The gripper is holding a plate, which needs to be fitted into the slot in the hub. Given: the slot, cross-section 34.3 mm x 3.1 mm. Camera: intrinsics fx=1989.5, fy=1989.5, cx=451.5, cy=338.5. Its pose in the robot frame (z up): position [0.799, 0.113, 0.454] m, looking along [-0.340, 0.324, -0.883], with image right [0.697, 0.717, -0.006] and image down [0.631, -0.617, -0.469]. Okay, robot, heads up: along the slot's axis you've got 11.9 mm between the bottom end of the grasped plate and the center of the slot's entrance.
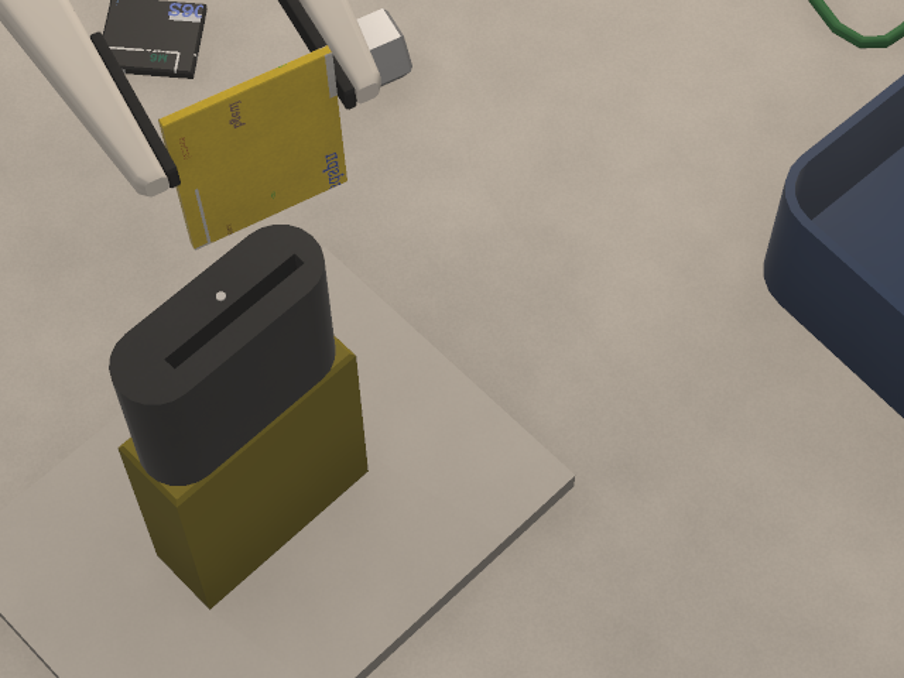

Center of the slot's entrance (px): [235, 310]
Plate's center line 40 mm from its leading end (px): [247, 97]
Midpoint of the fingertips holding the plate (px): [263, 139]
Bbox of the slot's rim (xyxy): [164, 253, 304, 369]
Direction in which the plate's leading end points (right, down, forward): [0.02, 0.46, 0.89]
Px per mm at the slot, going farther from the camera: 4.4
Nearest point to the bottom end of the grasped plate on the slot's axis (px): [229, 280]
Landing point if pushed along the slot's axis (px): [274, 243]

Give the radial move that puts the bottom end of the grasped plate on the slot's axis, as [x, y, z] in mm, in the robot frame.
[6.1, -15.9, 0.0]

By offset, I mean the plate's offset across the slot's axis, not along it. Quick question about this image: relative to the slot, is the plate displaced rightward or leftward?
It's displaced rightward.

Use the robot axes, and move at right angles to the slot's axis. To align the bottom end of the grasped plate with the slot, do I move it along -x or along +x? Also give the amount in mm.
+x, 6.1 mm

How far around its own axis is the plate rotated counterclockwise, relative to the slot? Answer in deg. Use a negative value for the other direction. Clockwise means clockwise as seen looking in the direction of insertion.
-16

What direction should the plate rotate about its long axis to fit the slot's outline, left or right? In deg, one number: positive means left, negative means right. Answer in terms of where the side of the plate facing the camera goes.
-16

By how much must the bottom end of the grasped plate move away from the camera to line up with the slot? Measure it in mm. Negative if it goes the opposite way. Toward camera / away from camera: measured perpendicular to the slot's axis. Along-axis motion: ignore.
-13.6

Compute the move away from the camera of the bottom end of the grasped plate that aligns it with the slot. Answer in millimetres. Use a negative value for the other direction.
-13.6

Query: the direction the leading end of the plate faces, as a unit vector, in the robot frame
[0.00, 0.02, -1.00]
